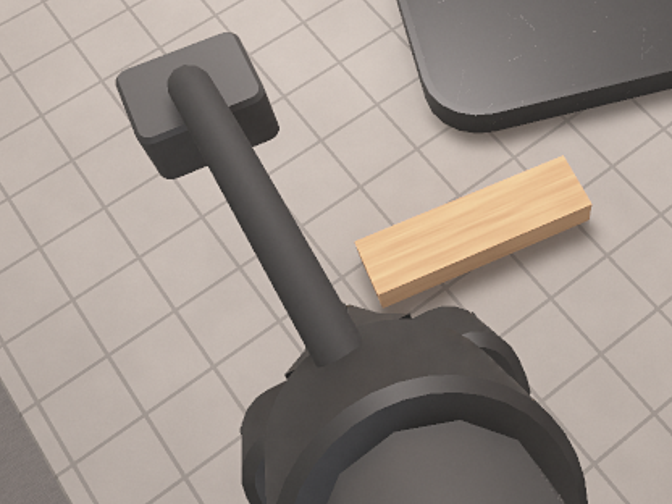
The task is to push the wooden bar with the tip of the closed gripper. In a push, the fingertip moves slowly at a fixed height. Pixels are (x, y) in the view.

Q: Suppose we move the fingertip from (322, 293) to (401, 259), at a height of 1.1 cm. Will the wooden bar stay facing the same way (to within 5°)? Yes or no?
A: Yes

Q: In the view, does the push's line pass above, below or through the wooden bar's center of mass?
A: Through it
